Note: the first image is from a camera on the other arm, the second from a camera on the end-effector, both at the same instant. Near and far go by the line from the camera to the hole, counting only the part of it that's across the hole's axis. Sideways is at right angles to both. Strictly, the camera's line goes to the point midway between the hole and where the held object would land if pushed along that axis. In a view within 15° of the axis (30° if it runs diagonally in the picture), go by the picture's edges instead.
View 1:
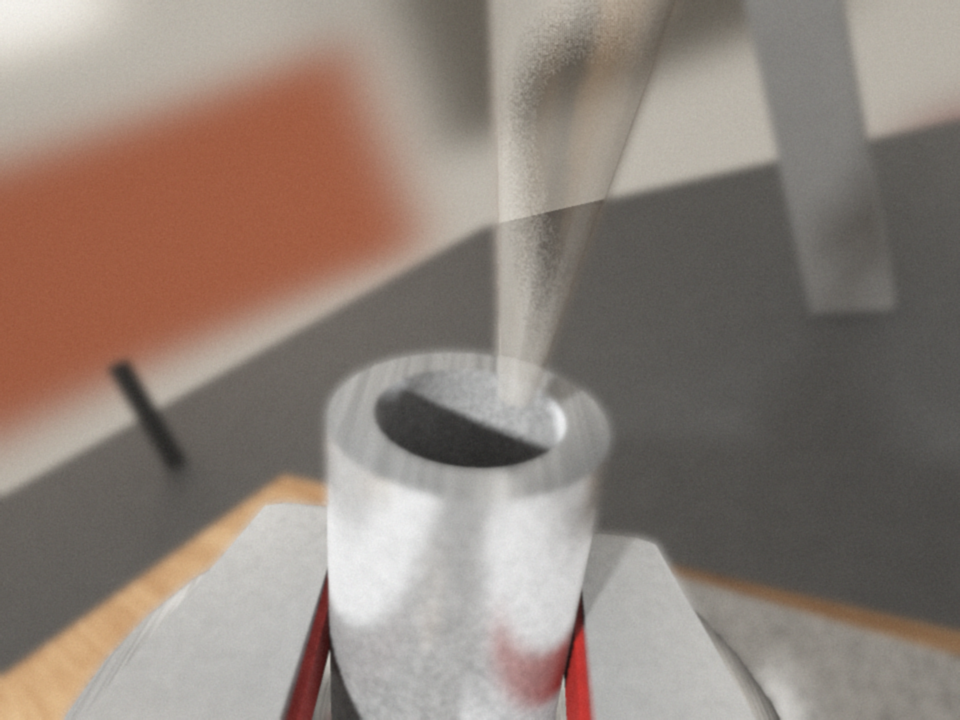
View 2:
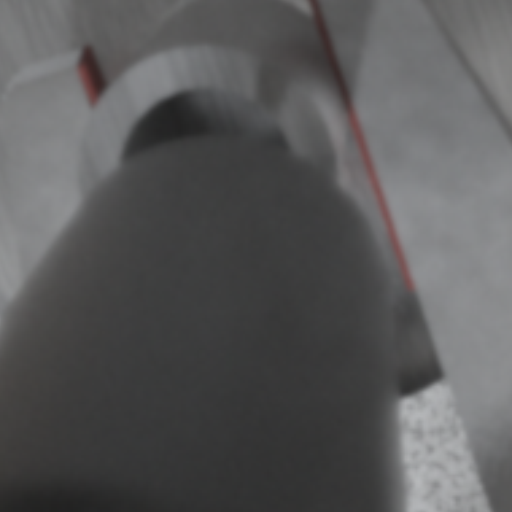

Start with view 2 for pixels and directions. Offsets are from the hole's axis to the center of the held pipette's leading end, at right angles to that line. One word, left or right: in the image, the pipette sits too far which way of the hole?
right

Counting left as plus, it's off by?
-2.9 mm

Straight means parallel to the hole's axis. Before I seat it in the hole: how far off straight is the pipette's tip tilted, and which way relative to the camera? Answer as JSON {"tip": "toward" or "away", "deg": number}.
{"tip": "away", "deg": 3.0}
